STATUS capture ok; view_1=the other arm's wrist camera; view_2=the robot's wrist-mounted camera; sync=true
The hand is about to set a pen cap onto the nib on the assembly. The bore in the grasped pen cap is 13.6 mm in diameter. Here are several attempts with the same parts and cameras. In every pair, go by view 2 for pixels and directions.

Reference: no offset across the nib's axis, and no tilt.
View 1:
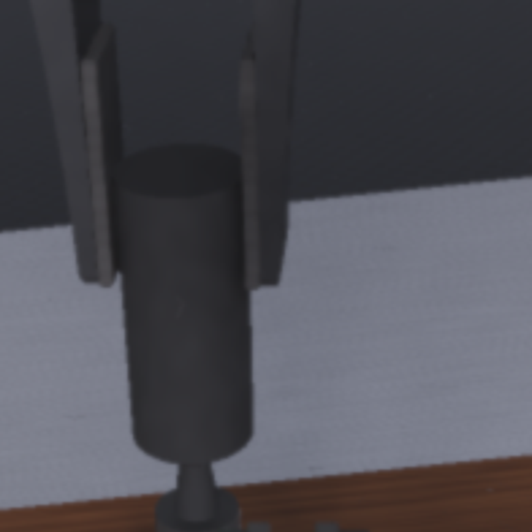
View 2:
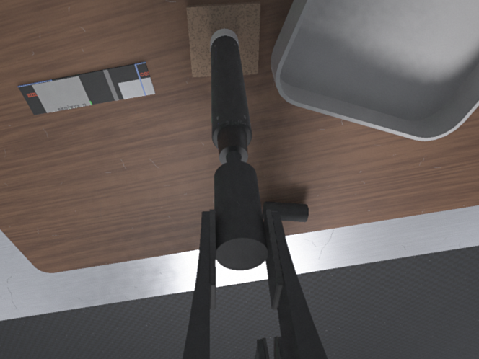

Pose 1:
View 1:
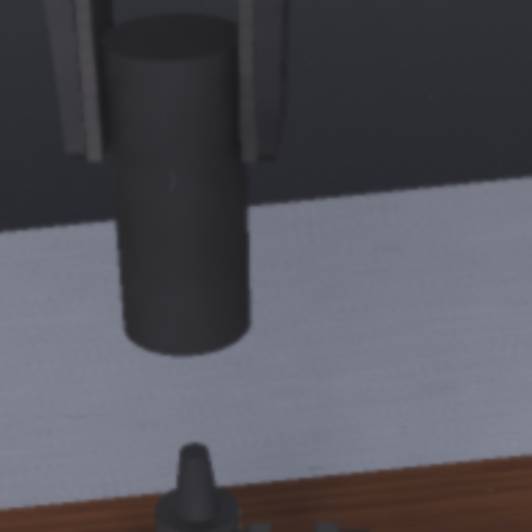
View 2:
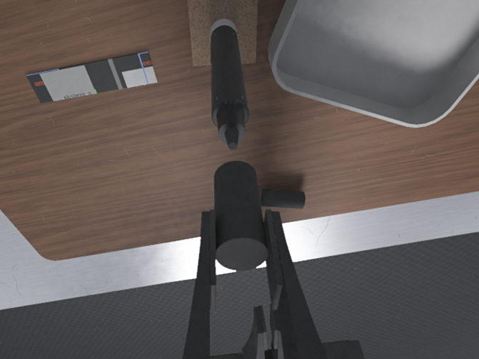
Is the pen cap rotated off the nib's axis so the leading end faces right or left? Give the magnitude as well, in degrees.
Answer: 0°
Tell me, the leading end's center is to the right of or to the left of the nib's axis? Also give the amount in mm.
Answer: 0 mm
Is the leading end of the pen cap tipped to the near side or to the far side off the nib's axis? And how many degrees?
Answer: 0°

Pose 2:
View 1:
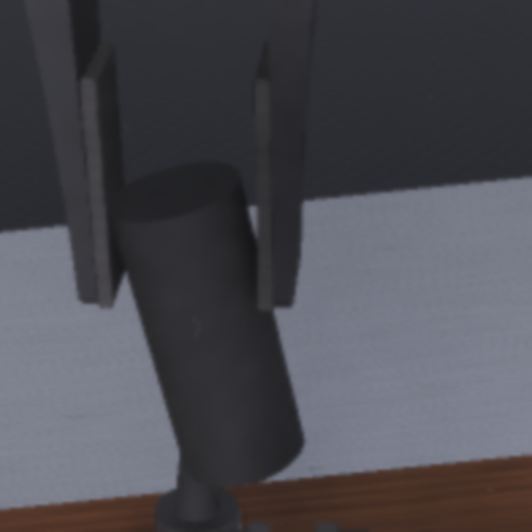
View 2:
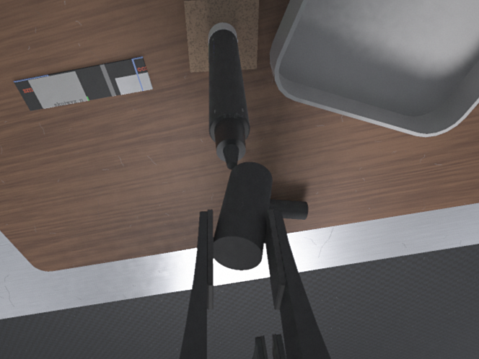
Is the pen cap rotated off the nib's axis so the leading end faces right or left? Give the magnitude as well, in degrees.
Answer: right, 12°
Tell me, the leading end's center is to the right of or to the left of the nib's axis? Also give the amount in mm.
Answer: right, 6 mm
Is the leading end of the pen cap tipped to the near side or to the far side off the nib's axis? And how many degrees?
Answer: far side, 2°
